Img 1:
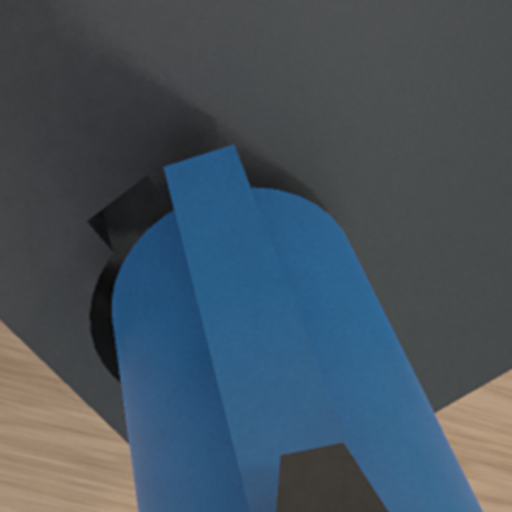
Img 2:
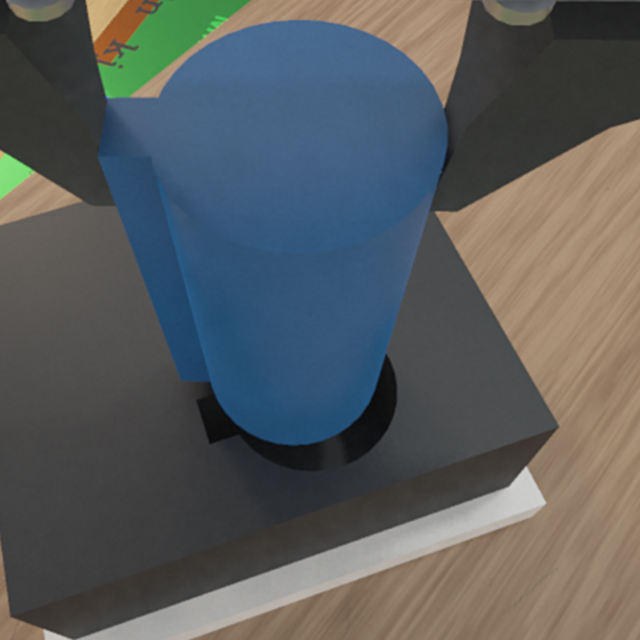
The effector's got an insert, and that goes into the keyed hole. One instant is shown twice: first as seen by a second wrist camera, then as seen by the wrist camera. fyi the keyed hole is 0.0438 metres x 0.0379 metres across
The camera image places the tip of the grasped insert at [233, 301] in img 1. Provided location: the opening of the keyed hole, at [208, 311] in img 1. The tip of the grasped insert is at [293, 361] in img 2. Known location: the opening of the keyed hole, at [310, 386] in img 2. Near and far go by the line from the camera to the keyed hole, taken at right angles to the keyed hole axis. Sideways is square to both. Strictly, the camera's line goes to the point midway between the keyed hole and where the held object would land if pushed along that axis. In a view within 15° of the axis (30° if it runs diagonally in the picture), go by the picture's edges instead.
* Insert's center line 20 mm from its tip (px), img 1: [258, 385]
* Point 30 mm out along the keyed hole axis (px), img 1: [254, 433]
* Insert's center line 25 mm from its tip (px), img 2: [293, 311]
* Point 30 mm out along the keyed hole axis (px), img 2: [310, 321]
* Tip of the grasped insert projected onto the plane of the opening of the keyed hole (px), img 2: [293, 371]
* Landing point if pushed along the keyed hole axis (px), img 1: [226, 284]
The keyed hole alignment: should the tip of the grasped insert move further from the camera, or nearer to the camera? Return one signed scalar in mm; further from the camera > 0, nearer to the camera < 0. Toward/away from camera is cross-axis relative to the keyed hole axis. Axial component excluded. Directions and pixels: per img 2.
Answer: -3.7
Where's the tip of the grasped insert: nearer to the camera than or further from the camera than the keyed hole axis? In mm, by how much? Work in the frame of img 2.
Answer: 3.7 mm further
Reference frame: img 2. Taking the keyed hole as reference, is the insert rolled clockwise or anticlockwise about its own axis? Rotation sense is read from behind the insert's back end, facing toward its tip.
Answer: Clockwise
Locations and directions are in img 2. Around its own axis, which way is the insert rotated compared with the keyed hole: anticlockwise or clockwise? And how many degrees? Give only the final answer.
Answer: 20 degrees clockwise
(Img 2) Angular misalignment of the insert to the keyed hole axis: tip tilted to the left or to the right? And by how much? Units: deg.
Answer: 1 degree left
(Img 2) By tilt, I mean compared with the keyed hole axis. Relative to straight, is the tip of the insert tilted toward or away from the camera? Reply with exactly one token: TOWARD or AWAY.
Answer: AWAY
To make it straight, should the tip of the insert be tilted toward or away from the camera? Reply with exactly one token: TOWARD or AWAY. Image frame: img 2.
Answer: TOWARD
